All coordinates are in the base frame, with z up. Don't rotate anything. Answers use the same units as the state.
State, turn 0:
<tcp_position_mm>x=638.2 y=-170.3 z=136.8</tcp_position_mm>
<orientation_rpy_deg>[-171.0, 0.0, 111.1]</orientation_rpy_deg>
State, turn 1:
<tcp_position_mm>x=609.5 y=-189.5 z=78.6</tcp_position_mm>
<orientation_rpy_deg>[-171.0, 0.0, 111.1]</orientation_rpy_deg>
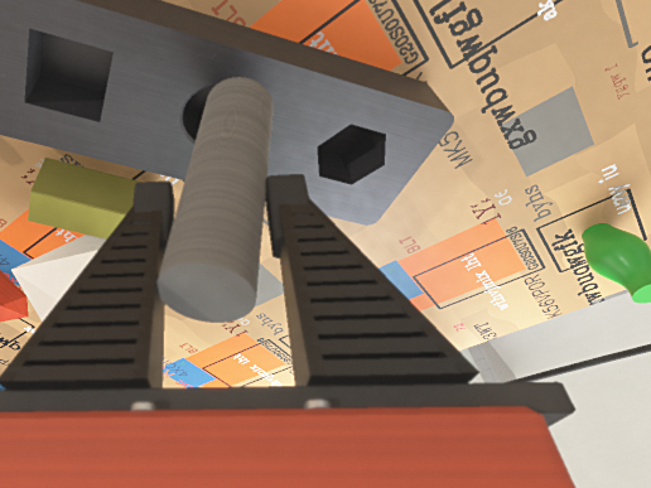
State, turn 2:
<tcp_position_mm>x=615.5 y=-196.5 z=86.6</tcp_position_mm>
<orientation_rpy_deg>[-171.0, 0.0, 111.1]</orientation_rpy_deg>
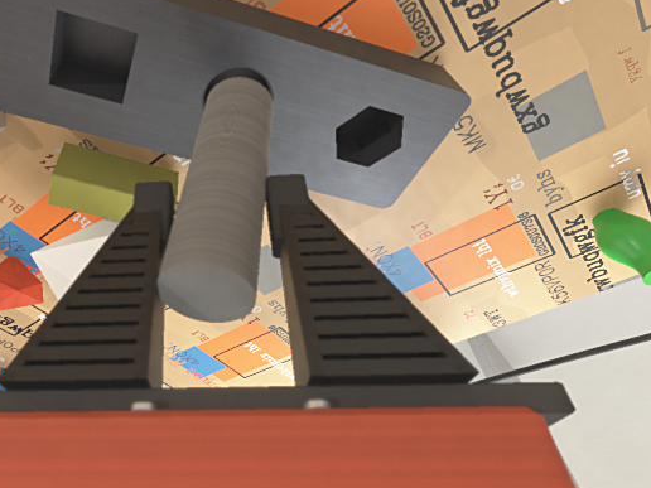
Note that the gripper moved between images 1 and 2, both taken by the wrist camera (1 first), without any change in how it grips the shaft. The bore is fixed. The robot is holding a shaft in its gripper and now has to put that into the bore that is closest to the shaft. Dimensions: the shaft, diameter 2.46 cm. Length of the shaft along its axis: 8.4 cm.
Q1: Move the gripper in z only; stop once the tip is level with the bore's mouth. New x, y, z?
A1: x=615.5 y=-196.5 z=70.1

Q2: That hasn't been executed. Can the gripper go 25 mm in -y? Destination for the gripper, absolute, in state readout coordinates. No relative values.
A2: x=615.5 y=-221.5 z=86.6
